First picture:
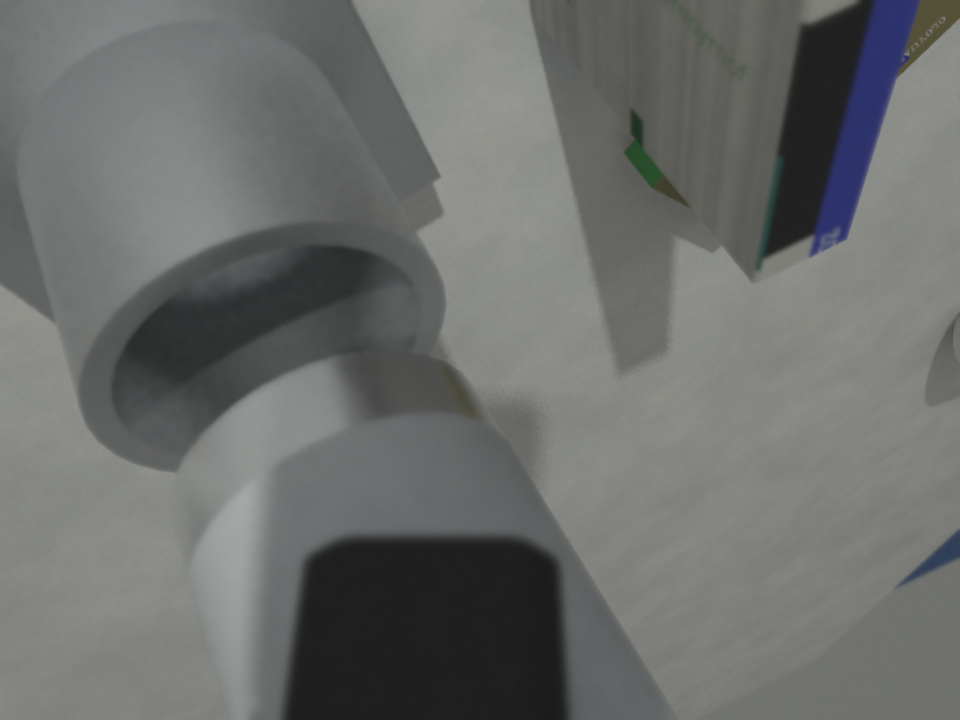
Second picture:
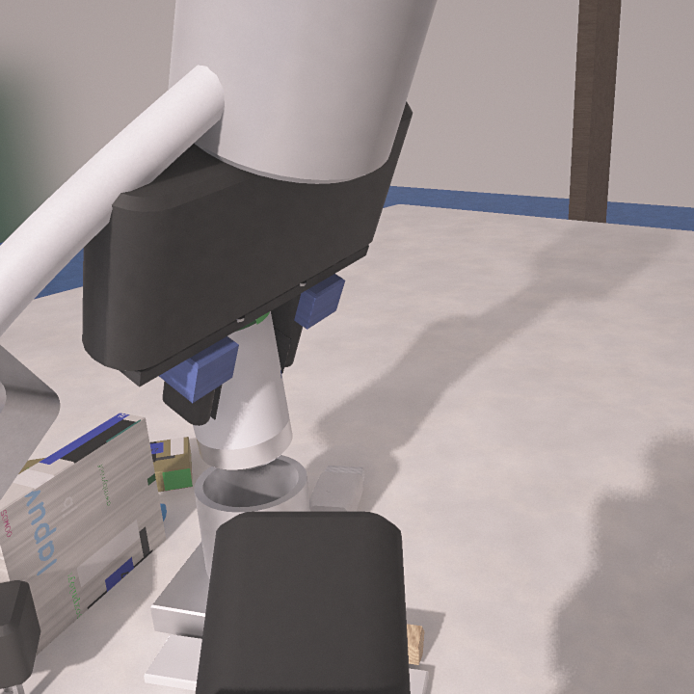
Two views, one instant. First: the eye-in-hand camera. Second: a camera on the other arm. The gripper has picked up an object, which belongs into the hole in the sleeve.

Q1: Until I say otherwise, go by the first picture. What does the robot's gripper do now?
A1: Swing the object's back end 6° away from the camera, pivoting on its leading end. Move the object 0.13 cm left and 0.16 cm toward the camera. Then guide it straight in.
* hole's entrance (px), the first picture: (276,361)
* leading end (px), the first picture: (329,459)
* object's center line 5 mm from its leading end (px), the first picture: (343,490)
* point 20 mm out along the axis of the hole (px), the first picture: (329,487)
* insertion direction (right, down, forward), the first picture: [-0.43, -0.74, 0.51]
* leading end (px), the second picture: (247,446)
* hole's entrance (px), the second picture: (251,480)
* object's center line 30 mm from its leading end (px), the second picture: (234,384)
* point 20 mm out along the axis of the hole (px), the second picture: (246,438)
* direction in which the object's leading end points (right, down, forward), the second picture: [0.12, 0.89, 0.43]
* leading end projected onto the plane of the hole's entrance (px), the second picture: (250,478)
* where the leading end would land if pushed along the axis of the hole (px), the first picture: (288,364)
